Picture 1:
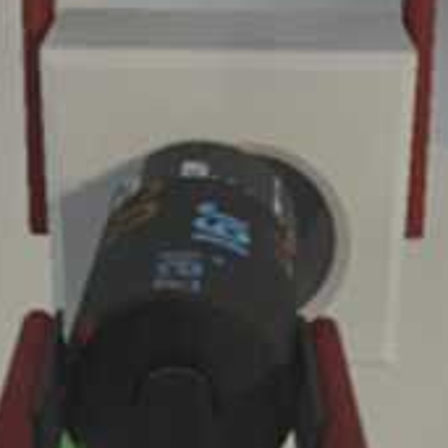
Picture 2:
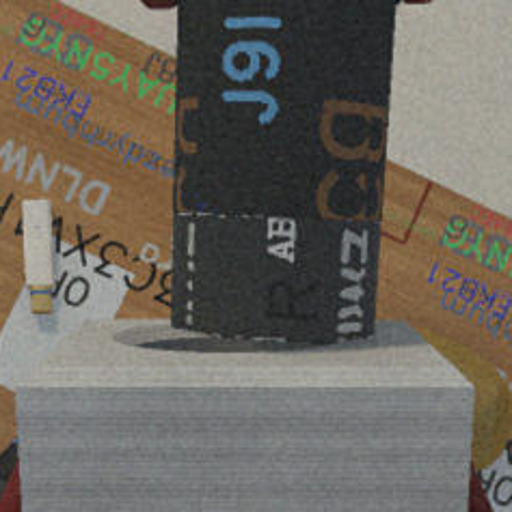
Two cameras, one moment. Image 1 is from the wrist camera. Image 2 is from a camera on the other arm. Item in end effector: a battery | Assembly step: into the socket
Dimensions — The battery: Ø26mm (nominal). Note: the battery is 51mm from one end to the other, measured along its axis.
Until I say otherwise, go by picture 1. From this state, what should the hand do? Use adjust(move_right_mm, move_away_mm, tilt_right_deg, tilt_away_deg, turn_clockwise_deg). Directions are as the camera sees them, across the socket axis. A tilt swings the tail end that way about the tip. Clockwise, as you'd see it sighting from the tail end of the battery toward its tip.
adjust(5.7, 2.8, 2, -2, 0)
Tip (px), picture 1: (202, 230)
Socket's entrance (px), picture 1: (242, 248)
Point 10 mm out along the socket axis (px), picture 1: (243, 274)
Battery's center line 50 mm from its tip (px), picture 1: (176, 400)
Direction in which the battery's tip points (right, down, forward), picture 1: [0.04, -0.49, 0.87]
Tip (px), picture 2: (272, 331)
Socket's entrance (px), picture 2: (227, 335)
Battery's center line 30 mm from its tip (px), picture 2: (283, 82)
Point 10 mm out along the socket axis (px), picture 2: (227, 257)
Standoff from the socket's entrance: 1.0 mm
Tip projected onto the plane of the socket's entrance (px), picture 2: (272, 338)
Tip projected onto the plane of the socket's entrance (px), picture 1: (202, 228)
